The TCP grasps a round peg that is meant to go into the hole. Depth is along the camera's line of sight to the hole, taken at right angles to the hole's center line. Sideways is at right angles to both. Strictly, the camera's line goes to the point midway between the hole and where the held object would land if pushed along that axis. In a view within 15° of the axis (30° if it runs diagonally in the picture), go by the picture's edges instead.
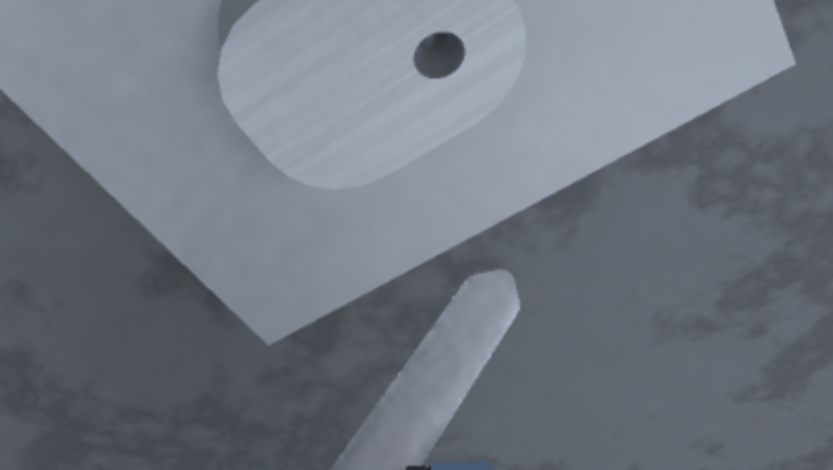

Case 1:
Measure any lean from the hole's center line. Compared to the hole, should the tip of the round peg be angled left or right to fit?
Left.
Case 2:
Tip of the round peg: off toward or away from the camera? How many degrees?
Away, 16.2°
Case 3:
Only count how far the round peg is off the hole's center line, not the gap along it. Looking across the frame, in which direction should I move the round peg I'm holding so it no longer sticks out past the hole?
To the right.
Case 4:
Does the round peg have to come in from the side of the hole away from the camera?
Yes
